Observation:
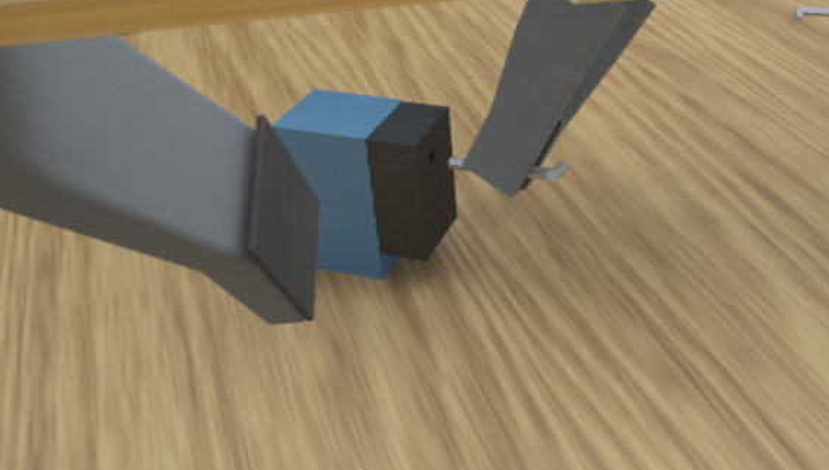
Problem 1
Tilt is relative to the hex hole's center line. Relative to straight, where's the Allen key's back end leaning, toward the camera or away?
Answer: It's leaning away from the camera.
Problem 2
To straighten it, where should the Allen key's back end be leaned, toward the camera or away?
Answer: It should be leaned toward the camera.
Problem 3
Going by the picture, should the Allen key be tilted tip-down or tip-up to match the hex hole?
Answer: tip-up
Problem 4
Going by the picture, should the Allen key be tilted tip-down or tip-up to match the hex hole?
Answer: tip-up
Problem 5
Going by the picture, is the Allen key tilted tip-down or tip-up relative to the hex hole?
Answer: tip-down
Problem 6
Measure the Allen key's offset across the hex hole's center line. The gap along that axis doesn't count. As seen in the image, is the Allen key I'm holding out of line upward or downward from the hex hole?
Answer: downward
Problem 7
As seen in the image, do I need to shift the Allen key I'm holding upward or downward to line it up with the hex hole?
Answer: upward
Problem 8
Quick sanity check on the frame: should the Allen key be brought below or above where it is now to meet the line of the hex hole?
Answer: Above
